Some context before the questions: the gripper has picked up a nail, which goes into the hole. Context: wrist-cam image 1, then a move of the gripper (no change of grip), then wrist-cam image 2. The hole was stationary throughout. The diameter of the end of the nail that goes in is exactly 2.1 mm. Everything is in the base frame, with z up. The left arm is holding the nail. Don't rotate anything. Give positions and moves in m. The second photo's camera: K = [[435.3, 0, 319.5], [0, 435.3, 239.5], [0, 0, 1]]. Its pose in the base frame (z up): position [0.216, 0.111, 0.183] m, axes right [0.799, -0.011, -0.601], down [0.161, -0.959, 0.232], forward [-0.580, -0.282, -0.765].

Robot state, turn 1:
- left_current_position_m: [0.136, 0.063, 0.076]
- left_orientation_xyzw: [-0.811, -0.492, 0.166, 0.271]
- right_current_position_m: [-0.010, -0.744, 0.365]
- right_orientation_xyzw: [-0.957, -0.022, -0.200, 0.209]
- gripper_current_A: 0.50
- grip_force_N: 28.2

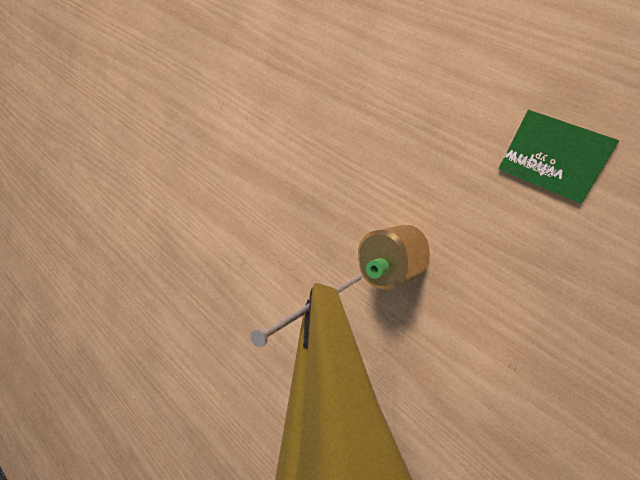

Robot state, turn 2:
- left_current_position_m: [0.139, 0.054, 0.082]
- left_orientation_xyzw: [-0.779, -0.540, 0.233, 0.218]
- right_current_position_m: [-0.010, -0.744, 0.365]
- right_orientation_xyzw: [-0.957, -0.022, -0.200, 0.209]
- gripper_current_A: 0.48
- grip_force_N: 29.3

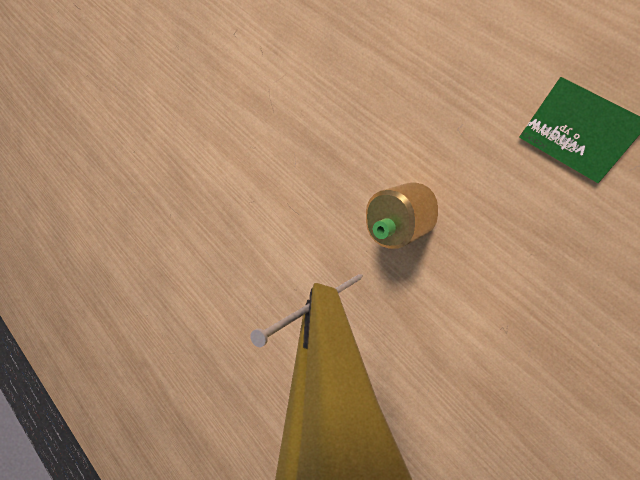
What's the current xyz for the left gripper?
[0.139, 0.054, 0.082]

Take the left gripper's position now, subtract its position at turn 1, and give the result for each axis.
[0.003, -0.009, 0.006]
